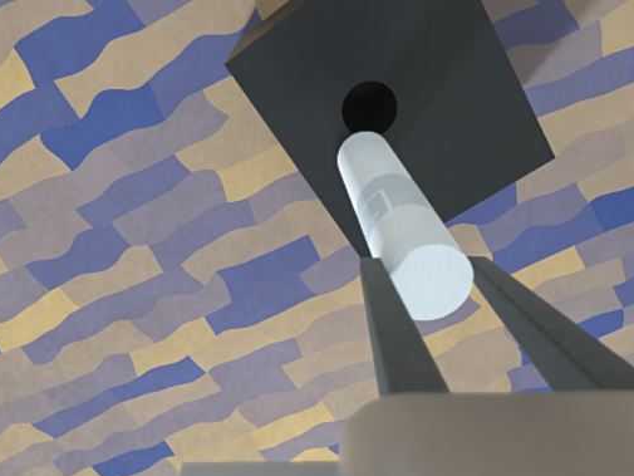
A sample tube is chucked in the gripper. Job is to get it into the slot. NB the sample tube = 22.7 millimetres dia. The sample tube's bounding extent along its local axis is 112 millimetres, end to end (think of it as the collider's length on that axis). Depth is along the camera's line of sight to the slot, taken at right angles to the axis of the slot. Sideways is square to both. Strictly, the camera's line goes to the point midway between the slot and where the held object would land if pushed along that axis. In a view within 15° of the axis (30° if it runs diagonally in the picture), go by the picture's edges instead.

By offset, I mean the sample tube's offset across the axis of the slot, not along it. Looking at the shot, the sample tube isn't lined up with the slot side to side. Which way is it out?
Left
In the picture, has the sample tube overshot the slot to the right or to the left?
It has overshot to the left.
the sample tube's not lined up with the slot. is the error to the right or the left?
to the left
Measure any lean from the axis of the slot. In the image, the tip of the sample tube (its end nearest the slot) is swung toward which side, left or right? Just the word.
left
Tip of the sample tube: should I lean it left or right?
Right.
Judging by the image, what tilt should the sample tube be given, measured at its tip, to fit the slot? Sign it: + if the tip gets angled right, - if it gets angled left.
2°
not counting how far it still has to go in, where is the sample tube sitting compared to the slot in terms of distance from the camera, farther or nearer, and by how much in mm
farther, 15.9 mm
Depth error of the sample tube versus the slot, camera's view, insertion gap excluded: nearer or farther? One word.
farther
